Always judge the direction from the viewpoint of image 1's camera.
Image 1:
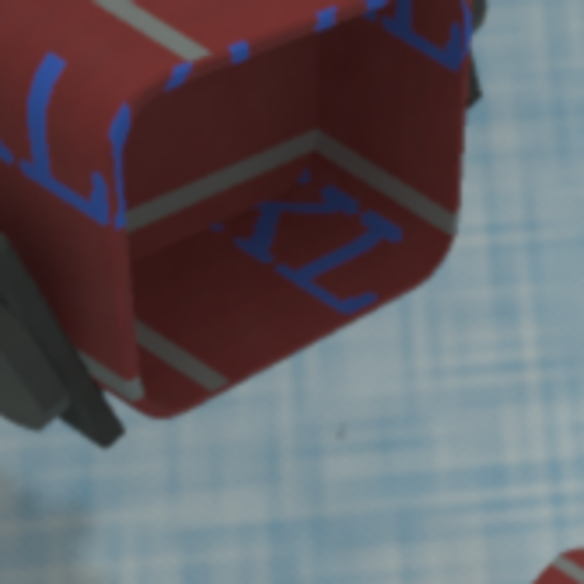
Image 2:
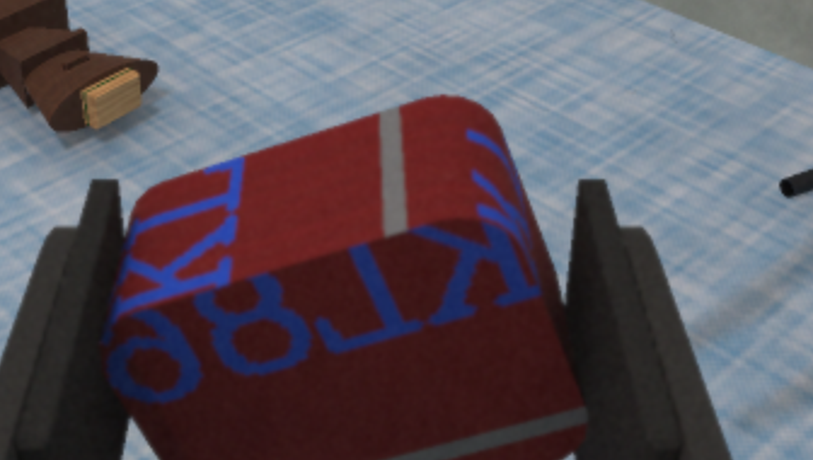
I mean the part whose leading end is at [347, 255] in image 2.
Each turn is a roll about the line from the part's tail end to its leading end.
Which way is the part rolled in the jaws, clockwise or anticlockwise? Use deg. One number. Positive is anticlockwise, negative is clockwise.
-21
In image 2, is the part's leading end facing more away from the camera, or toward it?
away
